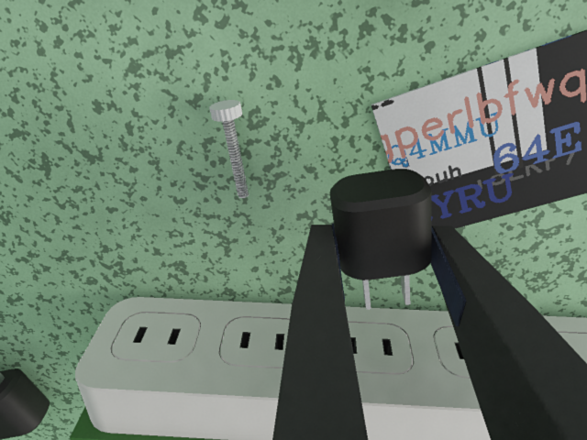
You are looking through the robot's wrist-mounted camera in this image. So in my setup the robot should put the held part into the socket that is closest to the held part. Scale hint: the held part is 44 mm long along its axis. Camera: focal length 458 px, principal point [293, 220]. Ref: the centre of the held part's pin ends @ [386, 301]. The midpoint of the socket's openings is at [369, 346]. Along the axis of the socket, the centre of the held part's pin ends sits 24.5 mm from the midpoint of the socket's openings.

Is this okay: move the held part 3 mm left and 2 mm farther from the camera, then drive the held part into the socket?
No. Tilt the held part's rear end 10° right, pivoting on its tip. Roll it 3° clockwise, as seen from its rear end. Then make that move, and slide it straight in.
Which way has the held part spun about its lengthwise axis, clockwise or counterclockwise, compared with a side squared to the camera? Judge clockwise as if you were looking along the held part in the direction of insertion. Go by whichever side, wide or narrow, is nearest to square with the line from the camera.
counterclockwise
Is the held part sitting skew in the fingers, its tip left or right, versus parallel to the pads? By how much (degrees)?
right, 10°
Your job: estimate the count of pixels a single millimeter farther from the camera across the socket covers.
2.1
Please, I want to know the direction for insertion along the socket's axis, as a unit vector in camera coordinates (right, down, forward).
[-0.01, 0.85, 0.53]
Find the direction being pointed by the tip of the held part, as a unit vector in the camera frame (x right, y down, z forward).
[0.16, 0.84, 0.51]
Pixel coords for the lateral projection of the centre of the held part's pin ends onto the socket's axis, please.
[377, 295]
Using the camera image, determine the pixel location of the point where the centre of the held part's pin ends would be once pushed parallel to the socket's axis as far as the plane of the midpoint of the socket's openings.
[378, 352]
